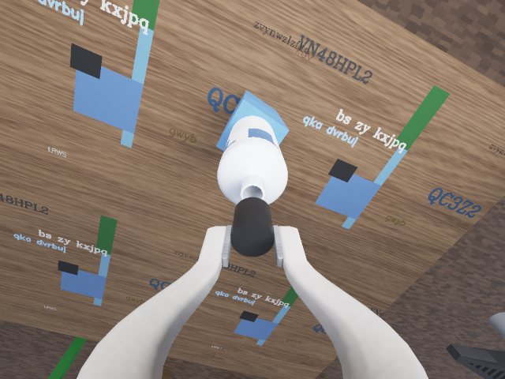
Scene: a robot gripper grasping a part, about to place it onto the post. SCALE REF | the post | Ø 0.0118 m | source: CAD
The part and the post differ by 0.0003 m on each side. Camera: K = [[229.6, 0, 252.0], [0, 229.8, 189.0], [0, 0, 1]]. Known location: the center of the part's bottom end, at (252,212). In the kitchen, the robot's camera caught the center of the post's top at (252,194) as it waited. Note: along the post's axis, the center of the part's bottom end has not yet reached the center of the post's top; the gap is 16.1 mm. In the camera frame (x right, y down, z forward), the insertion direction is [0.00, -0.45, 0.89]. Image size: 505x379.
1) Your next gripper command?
It's lined up and straight, so guide it straight on.
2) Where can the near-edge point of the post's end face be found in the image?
(252,183)
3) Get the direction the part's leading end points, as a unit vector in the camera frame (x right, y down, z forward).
[0.01, -0.45, 0.89]
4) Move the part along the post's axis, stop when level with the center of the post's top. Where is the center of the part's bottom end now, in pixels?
(252,194)
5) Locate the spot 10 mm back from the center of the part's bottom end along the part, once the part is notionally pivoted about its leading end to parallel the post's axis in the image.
(252,227)
